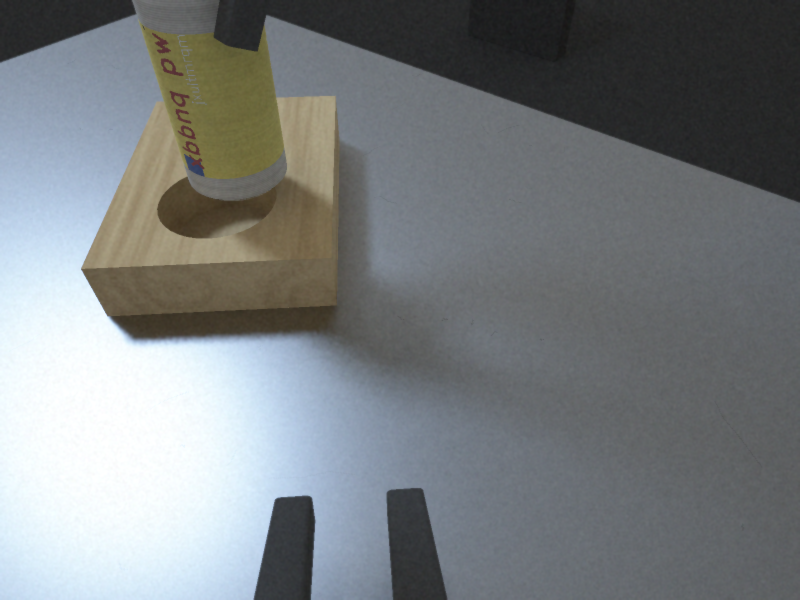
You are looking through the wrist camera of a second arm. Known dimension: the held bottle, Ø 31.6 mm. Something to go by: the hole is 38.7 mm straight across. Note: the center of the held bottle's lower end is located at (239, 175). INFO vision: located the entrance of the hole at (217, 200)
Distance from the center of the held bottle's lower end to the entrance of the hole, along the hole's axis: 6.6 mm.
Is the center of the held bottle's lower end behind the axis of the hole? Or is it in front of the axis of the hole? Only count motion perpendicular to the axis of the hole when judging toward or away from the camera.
Behind

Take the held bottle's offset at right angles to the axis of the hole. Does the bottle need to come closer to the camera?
Yes.

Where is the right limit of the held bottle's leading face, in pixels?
(280, 167)

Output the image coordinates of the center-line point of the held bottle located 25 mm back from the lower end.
(223, 105)

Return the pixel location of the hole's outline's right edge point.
(275, 188)

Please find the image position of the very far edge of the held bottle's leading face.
(233, 153)

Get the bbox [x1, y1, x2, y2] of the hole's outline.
[157, 167, 276, 238]

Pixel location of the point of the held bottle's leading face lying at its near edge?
(246, 199)

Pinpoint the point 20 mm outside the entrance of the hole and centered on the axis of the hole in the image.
(202, 147)

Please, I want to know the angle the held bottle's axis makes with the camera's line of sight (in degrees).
56

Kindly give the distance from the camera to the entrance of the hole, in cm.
20.4 cm

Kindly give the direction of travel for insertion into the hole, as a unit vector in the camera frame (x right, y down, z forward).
[0.00, 0.68, 0.73]

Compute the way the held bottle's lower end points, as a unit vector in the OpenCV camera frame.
[0.00, 0.68, 0.73]

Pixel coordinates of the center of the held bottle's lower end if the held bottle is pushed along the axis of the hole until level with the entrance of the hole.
(243, 191)

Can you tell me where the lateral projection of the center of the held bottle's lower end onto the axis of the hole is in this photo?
(213, 183)
